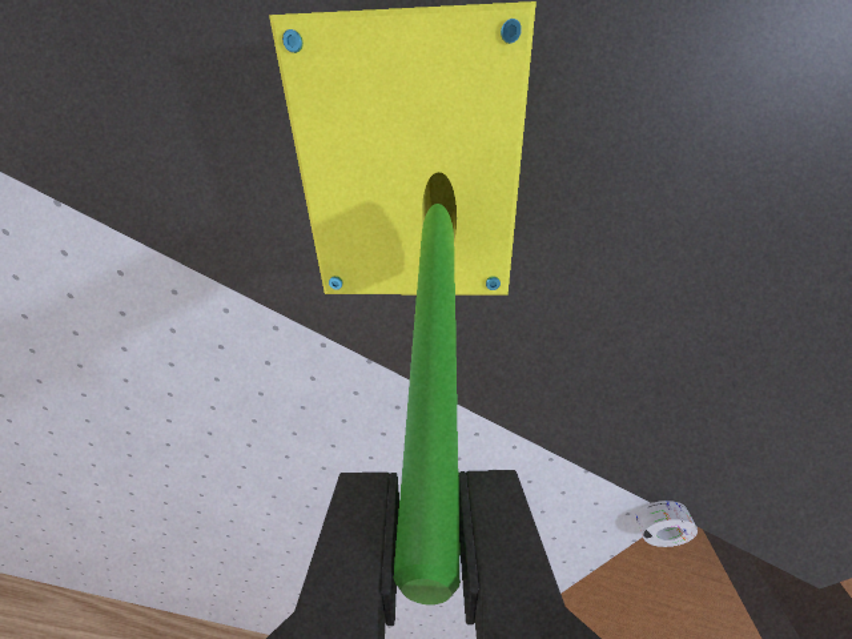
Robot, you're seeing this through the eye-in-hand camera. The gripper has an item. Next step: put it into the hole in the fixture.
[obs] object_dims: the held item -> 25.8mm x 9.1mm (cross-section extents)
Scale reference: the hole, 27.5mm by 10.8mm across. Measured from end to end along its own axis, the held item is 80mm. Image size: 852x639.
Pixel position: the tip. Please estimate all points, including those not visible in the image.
(437, 243)
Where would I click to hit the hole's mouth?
(439, 219)
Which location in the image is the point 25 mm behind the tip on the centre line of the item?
(435, 306)
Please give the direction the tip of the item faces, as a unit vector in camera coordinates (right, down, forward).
[0.04, -0.73, 0.68]
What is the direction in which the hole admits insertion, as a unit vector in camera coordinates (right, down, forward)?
[0.07, -0.54, 0.84]
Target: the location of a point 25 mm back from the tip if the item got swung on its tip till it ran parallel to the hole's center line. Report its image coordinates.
(433, 284)
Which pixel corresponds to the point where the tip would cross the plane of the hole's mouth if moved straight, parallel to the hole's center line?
(439, 227)
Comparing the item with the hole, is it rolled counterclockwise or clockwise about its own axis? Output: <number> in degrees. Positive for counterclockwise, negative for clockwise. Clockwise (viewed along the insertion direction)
-1
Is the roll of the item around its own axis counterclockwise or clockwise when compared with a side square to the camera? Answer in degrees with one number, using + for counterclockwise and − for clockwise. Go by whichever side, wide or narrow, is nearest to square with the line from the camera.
2
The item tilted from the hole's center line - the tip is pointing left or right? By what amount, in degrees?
3 degrees left
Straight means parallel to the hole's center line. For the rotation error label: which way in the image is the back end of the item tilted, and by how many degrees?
Right, 3°
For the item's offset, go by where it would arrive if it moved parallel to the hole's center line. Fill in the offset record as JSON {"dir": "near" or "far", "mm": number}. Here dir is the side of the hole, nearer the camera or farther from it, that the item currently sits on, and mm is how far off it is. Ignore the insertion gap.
{"dir": "far", "mm": 2}
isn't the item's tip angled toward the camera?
yes
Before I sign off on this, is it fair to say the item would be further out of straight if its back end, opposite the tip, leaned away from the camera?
Yes
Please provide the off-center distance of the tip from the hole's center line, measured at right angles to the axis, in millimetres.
3
